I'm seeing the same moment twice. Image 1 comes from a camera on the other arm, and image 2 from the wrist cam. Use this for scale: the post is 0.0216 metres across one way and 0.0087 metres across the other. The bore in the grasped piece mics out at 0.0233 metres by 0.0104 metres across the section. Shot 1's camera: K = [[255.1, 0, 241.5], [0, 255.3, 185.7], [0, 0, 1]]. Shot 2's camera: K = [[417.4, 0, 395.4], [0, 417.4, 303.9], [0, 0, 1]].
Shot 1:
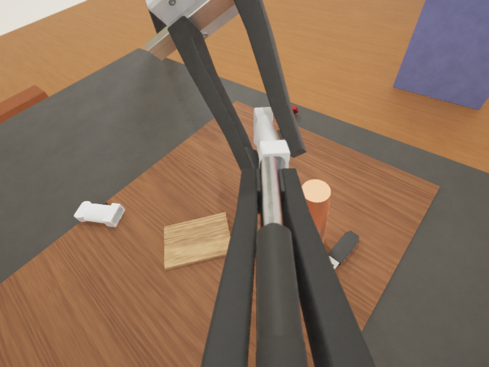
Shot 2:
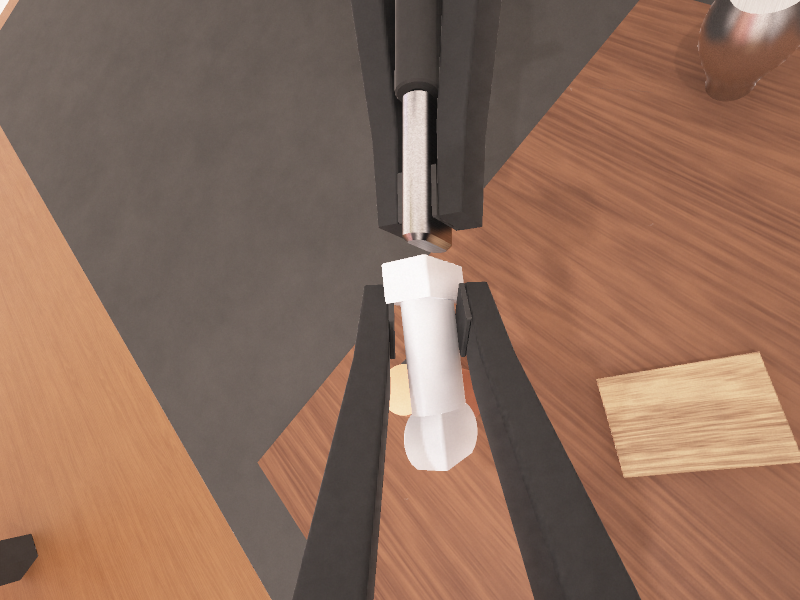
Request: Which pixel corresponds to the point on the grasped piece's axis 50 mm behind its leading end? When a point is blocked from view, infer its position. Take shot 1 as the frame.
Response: (262, 126)
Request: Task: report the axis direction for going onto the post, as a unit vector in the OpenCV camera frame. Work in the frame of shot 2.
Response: [0.00, -1.00, 0.09]
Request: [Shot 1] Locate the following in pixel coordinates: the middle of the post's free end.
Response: (267, 170)
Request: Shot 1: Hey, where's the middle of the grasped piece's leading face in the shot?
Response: (274, 173)
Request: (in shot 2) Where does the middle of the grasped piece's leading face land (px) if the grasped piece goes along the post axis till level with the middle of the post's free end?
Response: (423, 251)
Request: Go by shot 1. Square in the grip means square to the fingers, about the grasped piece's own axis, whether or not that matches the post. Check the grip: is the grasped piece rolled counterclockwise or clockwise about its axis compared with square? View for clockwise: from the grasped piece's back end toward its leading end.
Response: counterclockwise
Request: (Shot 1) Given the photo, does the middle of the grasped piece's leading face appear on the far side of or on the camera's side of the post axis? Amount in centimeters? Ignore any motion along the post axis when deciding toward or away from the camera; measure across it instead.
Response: far side, 0.60 cm
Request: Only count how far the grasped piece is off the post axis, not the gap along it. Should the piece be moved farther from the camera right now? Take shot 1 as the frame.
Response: No
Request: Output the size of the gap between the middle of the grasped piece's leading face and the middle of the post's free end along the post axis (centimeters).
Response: 0.41 cm
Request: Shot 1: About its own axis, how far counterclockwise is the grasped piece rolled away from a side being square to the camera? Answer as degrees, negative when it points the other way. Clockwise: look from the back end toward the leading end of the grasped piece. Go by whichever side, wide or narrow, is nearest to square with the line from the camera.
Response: +15
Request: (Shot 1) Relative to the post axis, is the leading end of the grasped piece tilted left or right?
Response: right
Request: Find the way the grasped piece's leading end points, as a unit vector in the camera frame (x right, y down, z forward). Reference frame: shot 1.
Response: [0.07, 0.68, -0.73]
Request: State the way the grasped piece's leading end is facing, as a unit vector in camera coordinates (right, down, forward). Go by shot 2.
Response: [-0.10, -0.99, 0.11]
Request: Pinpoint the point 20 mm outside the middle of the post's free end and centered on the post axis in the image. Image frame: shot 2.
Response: (428, 316)
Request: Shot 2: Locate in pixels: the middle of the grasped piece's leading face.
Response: (423, 265)
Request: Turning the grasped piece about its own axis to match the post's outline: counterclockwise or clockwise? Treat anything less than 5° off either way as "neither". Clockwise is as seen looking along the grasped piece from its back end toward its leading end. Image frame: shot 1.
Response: neither
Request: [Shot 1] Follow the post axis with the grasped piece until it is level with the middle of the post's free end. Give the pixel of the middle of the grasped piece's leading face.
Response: (275, 178)
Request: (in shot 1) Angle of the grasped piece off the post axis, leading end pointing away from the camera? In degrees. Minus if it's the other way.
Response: -1
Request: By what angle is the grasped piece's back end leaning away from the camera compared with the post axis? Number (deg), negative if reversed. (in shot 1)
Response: +1
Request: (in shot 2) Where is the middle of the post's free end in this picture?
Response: (428, 246)
